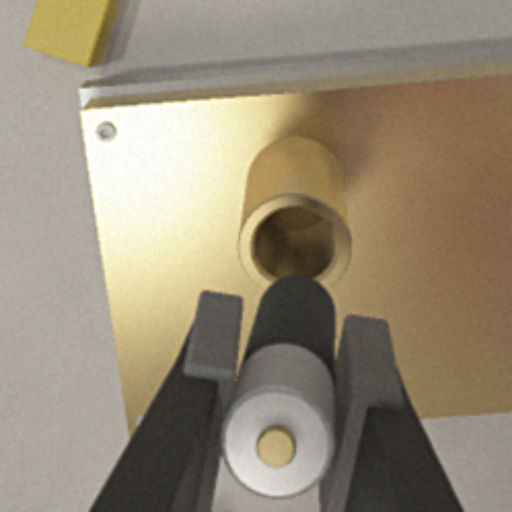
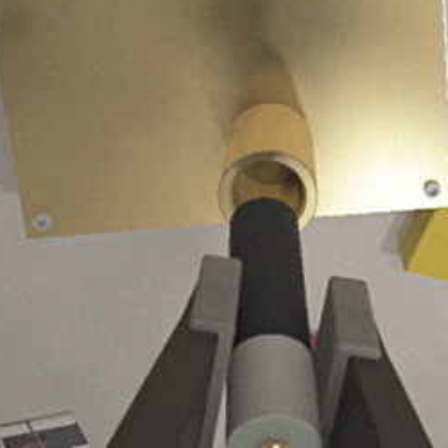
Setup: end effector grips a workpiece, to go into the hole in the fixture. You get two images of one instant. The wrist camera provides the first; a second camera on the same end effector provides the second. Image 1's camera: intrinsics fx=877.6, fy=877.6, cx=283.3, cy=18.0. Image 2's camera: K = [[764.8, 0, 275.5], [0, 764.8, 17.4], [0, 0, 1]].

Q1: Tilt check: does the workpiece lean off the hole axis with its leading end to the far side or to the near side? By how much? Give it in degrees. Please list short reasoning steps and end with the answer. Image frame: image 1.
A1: If it were straight, the workpiece would be seen about 31° from end-on
It's seen about 18° from end-on
Its rear end leans 31 - 18 = 13° to the near side, so its leading end points to the far side
=> 13° to the far side
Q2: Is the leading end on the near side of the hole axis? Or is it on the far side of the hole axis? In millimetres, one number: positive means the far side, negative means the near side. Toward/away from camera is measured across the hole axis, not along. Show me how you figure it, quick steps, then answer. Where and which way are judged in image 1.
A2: Image 1: leading end at (296, 313), hole at (294, 247)
Image 2: leading end at (263, 224), hole at (267, 197)
Let g be the gap along the axis, d the offset away from image 1's camera, and s the offset to the right in image 1
s ≈ 0.3 mm
In image 1 it looks 11.6 mm out along the axis: 0.45 g + 0.89 d = 11.6
In image 2 it looks 5.4 mm out along the axis: 0.43 g - 0.9 d + 0.05 s = 5.4
Solving: g = 19.3 mm, d = 3.3 mm
=> 3.3
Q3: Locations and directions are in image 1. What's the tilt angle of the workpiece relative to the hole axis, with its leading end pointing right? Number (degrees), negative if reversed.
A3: 3
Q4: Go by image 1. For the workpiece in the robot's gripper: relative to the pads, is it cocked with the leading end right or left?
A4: right
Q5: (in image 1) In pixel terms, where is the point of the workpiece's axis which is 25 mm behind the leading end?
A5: (288, 366)
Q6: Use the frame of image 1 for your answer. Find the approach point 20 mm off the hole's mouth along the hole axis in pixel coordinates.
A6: (294, 299)
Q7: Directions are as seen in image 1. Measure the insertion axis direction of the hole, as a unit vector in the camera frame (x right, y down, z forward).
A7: [0.01, -0.21, 0.98]
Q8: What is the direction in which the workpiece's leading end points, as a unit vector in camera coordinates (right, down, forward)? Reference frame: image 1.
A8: [0.07, 0.01, 1.00]
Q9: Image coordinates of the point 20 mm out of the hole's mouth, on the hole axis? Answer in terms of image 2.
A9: (265, 240)
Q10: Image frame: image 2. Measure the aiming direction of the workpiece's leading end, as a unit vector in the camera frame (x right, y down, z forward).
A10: [-0.04, -0.42, 0.91]
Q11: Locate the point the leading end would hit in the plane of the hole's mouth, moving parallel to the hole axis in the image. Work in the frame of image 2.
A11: (266, 184)
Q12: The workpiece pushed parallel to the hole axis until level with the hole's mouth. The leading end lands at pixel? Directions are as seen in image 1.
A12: (296, 262)
